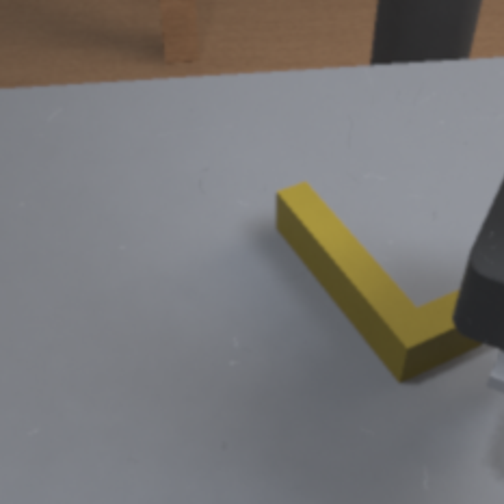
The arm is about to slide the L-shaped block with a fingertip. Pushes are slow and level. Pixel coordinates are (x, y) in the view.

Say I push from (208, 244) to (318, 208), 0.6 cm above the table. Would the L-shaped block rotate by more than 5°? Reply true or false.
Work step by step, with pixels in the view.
In the view, it goes mostly right.
The center of mass is at (369, 285). Projected to the push's height, it's at (367, 294).
The push's line passes above the center of mass.
Pushing right, above the center of mass, turns it clockwise.
Answer: true
